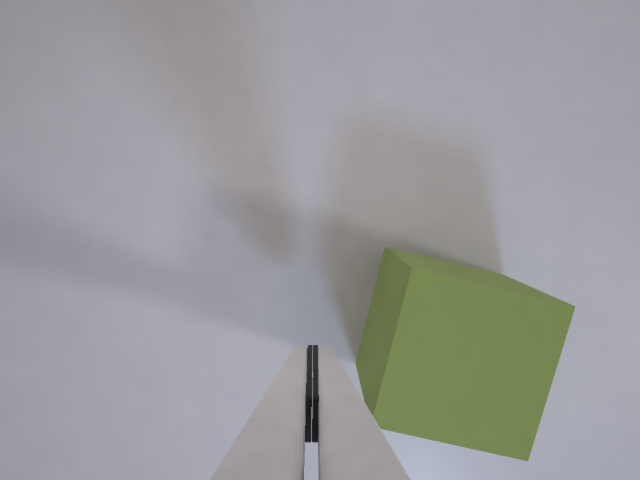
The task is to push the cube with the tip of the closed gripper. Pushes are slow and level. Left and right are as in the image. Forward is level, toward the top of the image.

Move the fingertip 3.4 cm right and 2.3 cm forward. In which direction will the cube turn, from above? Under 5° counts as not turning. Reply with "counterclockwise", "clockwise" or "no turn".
clockwise

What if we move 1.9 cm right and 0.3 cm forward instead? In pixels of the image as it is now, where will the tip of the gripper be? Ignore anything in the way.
[364, 352]

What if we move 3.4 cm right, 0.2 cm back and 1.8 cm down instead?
[396, 349]

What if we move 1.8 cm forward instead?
[312, 311]

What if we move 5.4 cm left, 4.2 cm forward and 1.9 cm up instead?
[134, 252]

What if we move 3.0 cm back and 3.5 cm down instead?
[313, 395]
